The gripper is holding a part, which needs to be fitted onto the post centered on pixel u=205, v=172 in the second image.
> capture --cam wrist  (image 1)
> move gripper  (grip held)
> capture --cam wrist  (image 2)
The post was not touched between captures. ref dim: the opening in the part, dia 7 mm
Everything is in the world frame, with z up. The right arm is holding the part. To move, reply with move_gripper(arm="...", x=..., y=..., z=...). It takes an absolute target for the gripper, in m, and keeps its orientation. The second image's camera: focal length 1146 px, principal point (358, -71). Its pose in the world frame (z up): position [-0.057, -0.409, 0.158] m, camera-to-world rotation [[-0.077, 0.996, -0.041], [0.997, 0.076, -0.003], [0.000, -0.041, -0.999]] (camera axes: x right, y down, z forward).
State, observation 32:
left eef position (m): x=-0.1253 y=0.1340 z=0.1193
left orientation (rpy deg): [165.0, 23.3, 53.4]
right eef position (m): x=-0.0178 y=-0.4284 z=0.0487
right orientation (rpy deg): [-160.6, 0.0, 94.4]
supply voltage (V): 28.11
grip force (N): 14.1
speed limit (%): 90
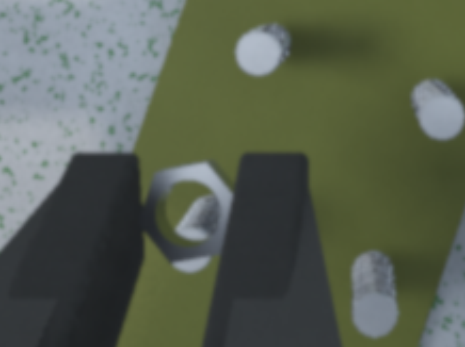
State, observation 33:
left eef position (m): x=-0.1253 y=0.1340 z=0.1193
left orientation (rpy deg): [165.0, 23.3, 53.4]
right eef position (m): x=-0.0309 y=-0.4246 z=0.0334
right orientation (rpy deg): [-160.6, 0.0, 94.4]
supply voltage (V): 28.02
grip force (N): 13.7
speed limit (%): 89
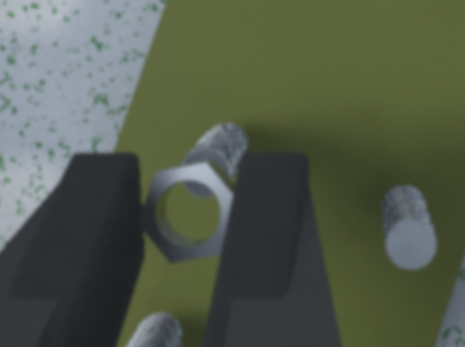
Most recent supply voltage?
28.02 V

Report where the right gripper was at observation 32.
x=-0.0178 y=-0.4284 z=0.0487

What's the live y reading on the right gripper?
-0.4246
